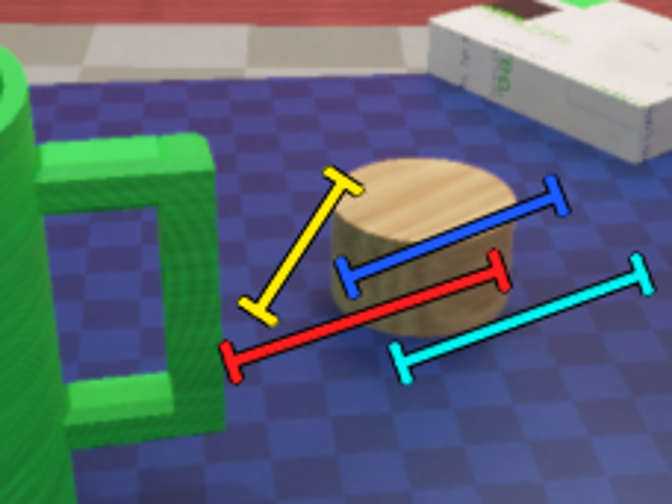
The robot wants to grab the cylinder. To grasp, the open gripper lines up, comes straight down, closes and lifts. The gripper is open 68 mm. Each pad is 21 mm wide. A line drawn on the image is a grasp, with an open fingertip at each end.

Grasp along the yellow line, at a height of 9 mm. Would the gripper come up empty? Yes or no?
Yes
